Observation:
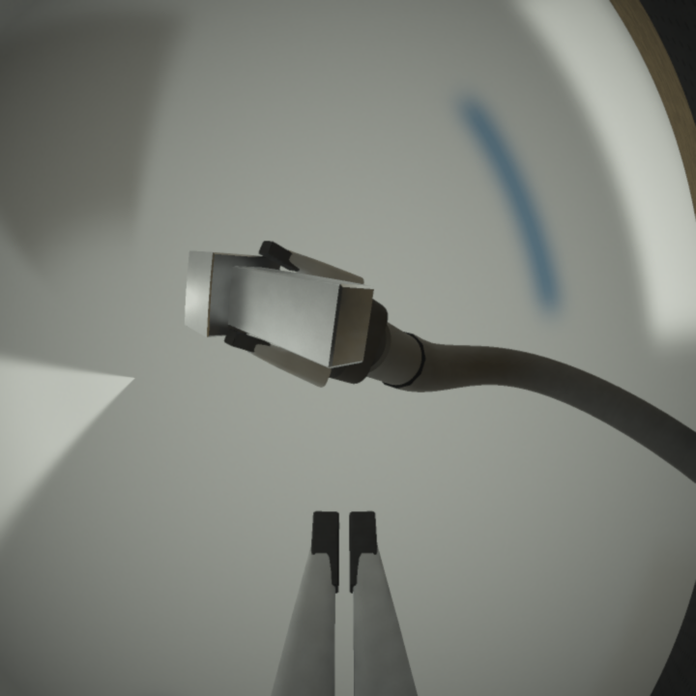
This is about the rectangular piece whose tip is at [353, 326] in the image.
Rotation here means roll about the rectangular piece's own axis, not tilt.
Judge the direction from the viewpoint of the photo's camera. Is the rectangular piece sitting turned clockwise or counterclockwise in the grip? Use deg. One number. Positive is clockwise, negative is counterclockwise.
-19.4
